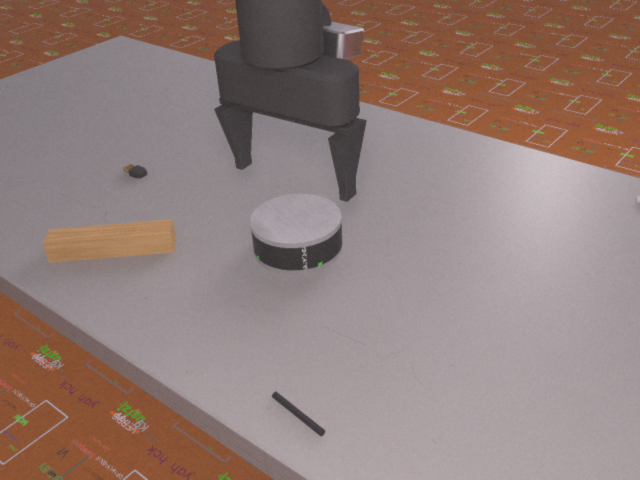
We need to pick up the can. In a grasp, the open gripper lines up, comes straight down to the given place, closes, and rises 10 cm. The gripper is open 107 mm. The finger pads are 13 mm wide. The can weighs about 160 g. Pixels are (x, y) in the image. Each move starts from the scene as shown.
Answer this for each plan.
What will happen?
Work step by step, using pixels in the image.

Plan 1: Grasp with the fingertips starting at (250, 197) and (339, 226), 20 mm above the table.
Way in: a finger hits the can at (340, 212).
Answer: A finger hits the can on the way in.

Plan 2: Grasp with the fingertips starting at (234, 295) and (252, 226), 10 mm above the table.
Way in: a finger hits the can at (262, 203).
Answer: A finger hits the can on the way in.

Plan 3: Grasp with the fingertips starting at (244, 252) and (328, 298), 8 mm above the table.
Way in: clear.
The fingers overlap it by 27 mm from their tips.
They only catch its edge, so the first finger pushes it aside.
Answer: A finger catches its edge, and pushes it aside.

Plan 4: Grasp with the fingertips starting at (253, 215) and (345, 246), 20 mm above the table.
Way in: clear.
The fingers overlap it by 15 mm from their tips.
Width at the pads: 84 mm
Once gripped, the pads press on it head-on.
Weight: about 160 g
Center of mass: (296, 232), 1 mm horizontally from the middle of where it's gripped
The pads can hold that.
Answer: It's held firmly, and lifts cleanly.

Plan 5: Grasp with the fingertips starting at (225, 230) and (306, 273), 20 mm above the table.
Way in: clear.
The fingers overlap it by 15 mm from their tips.
They meet a corner or a slope.
That's too steep for friction to hold.
Answer: It slips out as the fingers close.

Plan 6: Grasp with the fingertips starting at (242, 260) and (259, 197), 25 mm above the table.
Way in: clear.
The fingers overlap it by 10 mm from their tips.
They meet a corner or a slope.
That's too steep for friction to hold.
Answer: It slips out as the fingers close.
